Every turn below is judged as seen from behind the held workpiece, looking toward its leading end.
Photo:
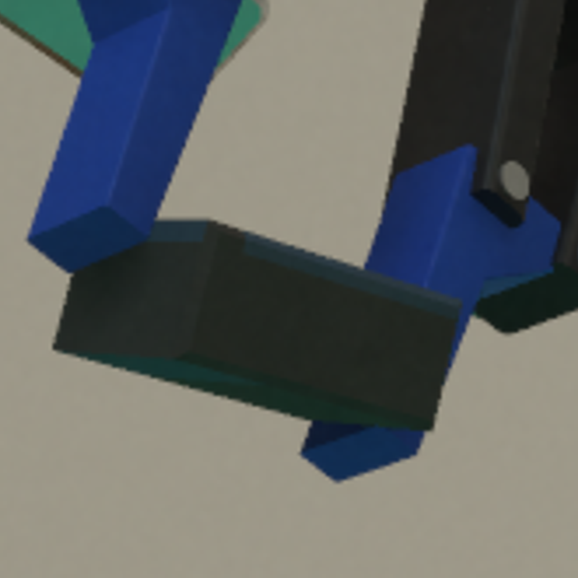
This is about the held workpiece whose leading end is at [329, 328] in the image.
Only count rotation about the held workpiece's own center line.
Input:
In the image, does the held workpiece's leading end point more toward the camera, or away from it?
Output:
toward
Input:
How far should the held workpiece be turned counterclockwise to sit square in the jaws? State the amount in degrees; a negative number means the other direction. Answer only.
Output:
20
